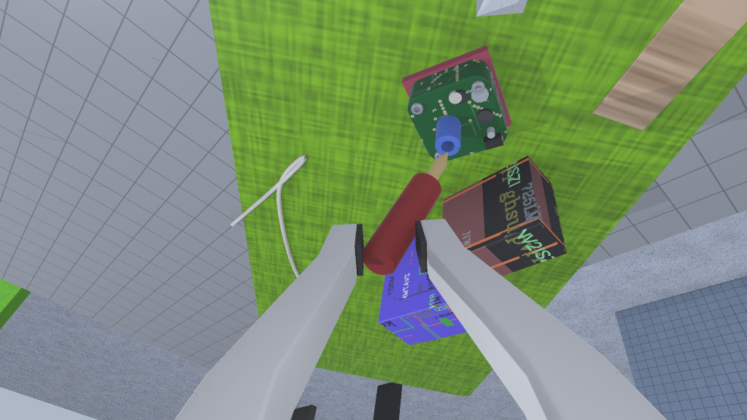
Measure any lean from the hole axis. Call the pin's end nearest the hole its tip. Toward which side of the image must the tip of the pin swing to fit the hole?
Left
